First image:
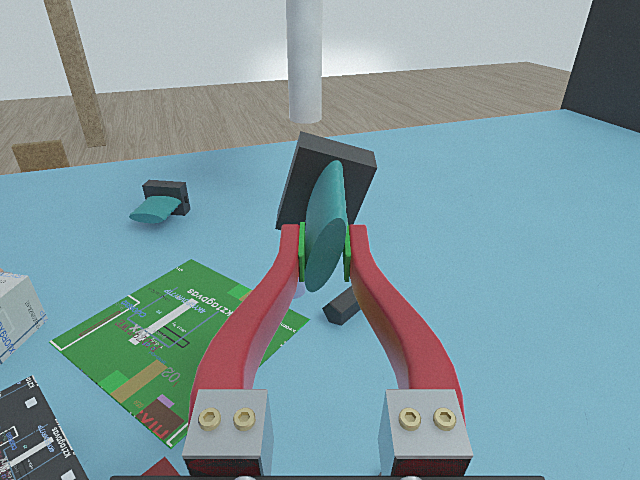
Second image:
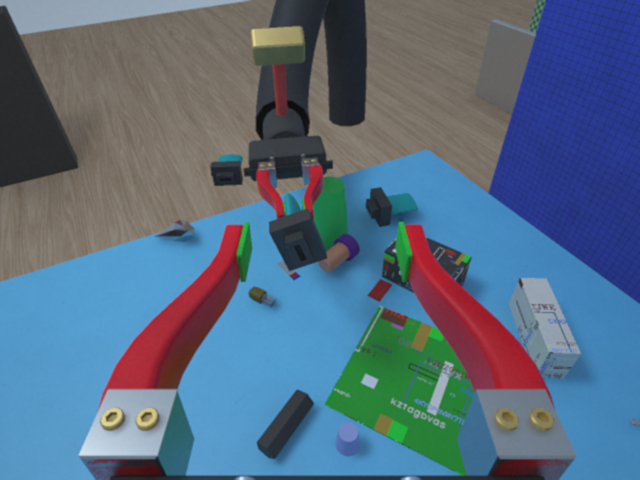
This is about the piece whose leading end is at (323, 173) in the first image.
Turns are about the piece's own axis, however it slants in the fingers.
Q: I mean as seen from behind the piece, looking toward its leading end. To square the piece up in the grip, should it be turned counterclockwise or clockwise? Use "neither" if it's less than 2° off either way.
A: Counterclockwise
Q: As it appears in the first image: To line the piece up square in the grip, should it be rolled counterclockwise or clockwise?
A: Counterclockwise
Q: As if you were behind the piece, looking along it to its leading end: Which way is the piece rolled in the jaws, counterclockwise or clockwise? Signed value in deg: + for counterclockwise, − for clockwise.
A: -17
